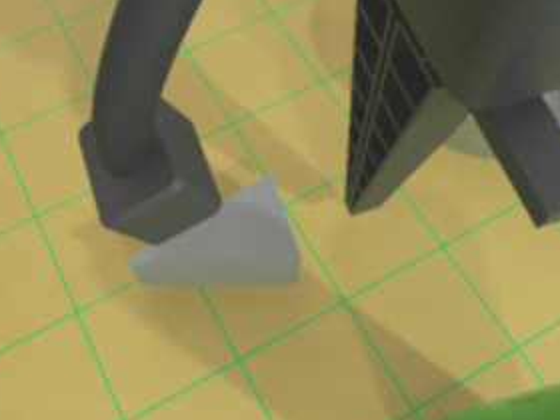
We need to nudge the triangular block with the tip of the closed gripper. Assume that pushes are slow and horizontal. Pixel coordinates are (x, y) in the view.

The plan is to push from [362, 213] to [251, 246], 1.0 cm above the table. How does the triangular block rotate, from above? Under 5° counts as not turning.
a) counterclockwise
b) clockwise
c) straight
c
